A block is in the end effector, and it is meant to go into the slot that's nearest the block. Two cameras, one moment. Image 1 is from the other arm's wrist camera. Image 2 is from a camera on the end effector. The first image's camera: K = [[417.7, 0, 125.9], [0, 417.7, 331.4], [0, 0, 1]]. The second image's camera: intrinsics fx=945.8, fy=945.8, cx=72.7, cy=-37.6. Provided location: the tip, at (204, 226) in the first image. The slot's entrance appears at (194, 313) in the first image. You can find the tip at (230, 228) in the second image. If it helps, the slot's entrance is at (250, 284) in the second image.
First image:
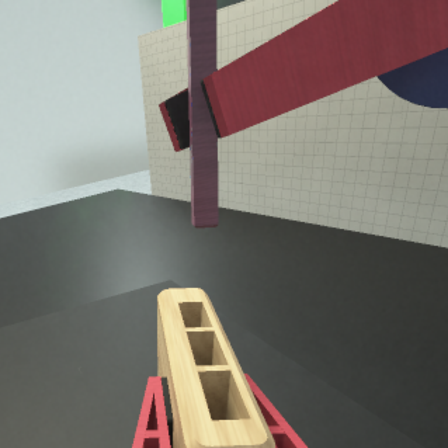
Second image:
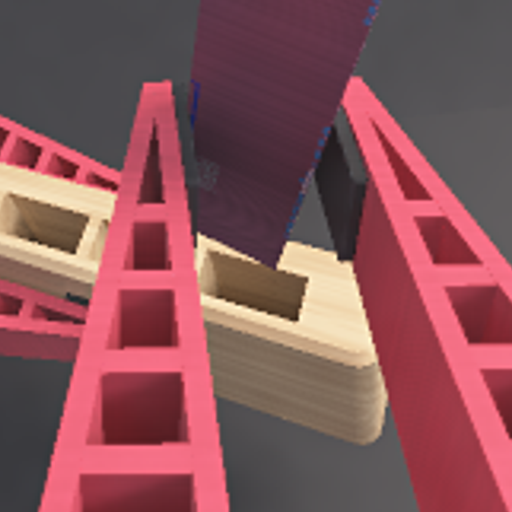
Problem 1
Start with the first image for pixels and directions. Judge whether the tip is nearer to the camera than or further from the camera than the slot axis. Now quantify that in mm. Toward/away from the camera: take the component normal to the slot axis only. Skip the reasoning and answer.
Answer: 0 mm
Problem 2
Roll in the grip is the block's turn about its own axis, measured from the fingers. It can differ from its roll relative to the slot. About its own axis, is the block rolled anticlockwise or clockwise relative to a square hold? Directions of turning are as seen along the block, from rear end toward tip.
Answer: Clockwise
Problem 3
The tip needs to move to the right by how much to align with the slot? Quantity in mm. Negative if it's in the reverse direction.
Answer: -2
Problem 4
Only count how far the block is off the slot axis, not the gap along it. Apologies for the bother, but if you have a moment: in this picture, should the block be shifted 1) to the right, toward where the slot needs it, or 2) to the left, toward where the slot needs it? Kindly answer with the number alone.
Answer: 2
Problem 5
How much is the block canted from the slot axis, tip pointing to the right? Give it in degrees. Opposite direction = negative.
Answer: +4
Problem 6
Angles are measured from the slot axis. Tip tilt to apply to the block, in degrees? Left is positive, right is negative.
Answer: +4°
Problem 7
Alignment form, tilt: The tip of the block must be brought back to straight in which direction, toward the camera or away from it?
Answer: The tip must be brought back 11° away from the camera.
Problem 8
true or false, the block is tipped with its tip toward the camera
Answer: true
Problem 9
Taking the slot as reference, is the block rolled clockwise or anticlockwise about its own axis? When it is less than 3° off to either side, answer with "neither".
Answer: Clockwise
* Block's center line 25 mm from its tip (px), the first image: (202, 140)
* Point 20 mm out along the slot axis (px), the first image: (196, 258)
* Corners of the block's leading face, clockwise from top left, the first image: (193, 225), (210, 224), (215, 227), (196, 228)
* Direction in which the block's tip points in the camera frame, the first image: [0.07, 0.96, 0.28]
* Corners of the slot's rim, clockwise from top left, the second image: (206, 248), (309, 277), (297, 323), (193, 291)
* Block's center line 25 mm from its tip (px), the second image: (247, 164)
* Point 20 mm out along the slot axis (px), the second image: (239, 243)
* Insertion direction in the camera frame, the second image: [0.24, 0.62, 0.75]
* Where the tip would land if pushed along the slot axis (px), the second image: (248, 294)
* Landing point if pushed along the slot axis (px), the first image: (199, 313)
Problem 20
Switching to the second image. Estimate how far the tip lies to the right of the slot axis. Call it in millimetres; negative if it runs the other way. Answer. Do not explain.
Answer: -1
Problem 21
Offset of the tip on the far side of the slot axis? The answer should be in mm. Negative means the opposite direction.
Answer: -2
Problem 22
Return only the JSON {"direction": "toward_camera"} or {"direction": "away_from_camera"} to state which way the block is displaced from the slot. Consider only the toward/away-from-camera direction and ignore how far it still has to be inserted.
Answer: {"direction": "toward_camera"}
